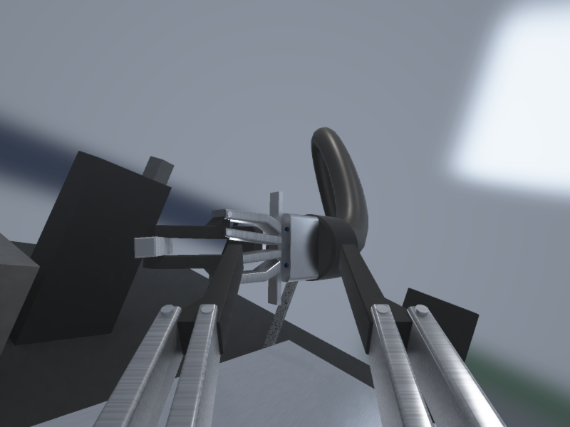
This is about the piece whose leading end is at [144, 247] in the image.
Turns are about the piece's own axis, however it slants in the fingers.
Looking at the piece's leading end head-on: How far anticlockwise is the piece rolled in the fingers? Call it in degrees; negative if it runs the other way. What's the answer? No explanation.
5

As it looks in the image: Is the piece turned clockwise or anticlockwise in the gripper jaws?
Anticlockwise
